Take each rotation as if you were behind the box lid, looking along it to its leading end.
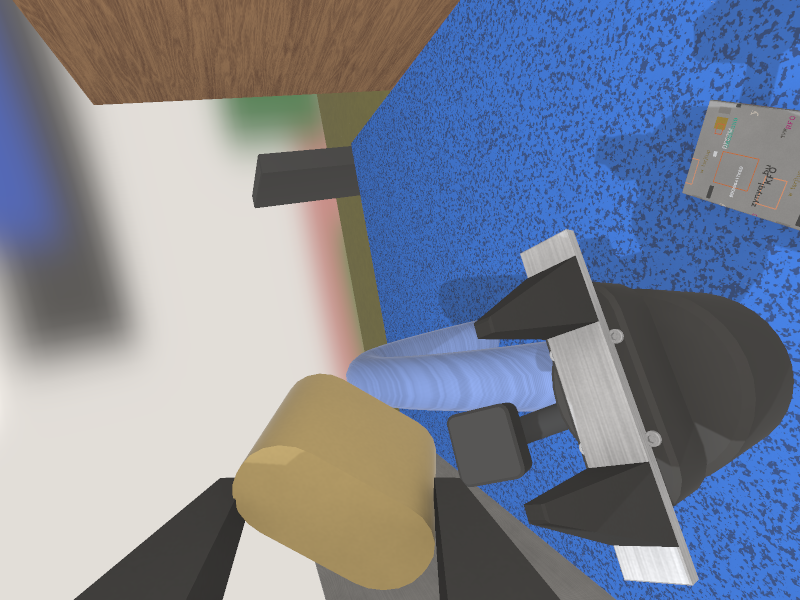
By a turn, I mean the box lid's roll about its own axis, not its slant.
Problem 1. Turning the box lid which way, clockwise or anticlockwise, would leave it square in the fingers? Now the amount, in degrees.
anticlockwise, 30.9°
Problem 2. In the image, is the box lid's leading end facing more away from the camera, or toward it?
away
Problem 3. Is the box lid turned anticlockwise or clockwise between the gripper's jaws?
clockwise
